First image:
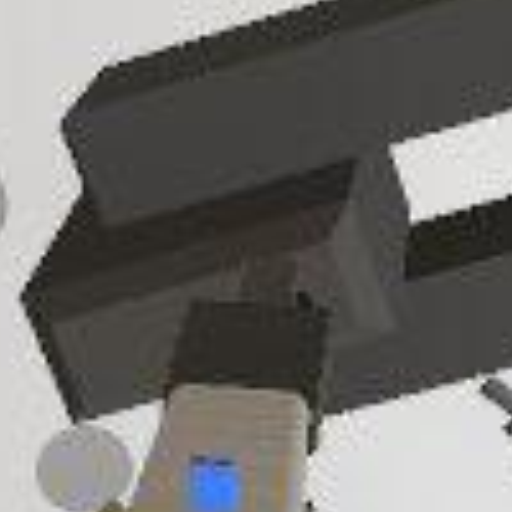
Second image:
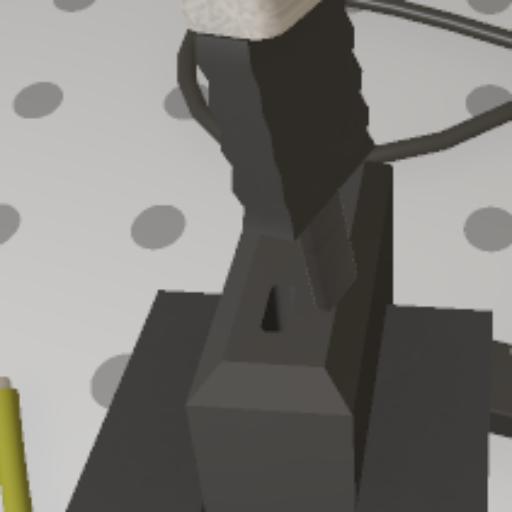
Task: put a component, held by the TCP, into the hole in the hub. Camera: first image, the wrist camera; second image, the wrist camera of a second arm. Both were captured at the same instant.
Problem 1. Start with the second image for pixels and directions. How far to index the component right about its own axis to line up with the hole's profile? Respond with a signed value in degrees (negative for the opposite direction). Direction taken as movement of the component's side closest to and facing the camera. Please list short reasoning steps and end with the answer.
Across its leading end, its midline runs from (329, 290) to (344, 293)
Matched to the hole, that would run from (328, 292) to (345, 291)
So it's rolled about 21° left
Answer: +21
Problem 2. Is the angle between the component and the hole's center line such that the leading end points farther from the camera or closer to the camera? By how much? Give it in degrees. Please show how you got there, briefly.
If it were straight, the component would be seen about 44° from end-on
It's seen about 49° from end-on
Its tail end leans 49 - 44 = 5° farther from the camera, so its leading end points closer to the camera
Answer: closer, 5°
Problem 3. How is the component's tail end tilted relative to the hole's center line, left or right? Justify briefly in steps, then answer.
Leading end at (336, 291)
20 mm back along its center line: (280, 43)
If it were straight, that would be at (326, 53)
The difference has a component of 45.1 px left
At about 17.13 px/mm, that's 45.1 / 17.13 = 2.6 mm
Its tail end leans asin(2.6 / 20) = 7° that way, so its leading end points right
Answer: left
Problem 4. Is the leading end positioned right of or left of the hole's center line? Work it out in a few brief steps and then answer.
Leading end at (336, 291), hole at (278, 307)
Gap along the axis ≈ 3.2 mm
Pushed straight in, it lands at (338, 322)
Its miss has a component of 58.7 px right
Scale that way ≈ 13.99 px/mm
Offset = 58.7 / 13.99 = 4.2 mm
Answer: right
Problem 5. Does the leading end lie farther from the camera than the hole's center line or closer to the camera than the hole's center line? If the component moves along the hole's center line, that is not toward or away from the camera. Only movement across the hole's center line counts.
closer
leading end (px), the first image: (272, 265)
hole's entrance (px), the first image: (283, 309)
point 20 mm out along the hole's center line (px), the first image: (256, 409)
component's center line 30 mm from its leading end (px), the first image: (226, 487)
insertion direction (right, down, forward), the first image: [0.02, -0.43, 0.90]
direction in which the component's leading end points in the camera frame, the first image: [0.03, -0.57, 0.82]
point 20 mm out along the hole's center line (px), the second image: (257, 82)
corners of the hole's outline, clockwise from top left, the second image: (272, 283), (296, 285), (285, 333), (259, 331)
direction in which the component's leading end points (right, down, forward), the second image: [0.10, 0.83, 0.55]
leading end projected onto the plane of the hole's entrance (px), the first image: (276, 251)
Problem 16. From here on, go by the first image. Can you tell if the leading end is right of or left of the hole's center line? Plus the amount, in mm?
left, 1.6 mm
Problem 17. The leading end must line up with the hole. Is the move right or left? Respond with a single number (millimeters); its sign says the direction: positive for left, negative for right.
-1.6
